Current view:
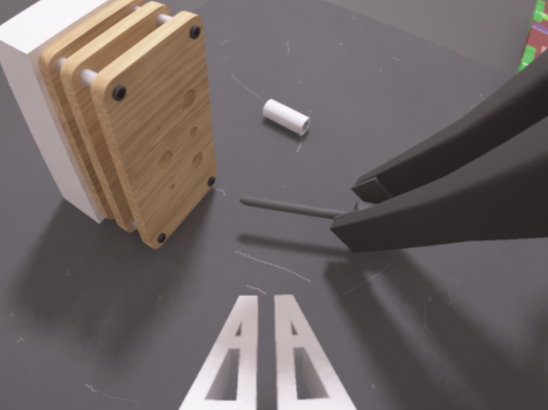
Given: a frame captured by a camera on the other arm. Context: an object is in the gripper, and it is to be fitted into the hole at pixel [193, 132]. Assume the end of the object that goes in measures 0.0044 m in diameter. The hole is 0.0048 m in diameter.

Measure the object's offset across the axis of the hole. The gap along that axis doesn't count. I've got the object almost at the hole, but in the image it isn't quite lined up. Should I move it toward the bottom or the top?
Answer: top
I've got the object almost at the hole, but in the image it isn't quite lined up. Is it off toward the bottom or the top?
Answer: bottom
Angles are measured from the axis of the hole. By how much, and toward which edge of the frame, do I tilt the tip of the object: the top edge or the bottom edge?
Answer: 17° toward the top edge
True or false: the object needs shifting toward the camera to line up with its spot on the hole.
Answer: True
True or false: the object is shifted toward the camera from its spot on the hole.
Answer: False
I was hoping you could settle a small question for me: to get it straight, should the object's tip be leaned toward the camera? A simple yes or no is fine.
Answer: No
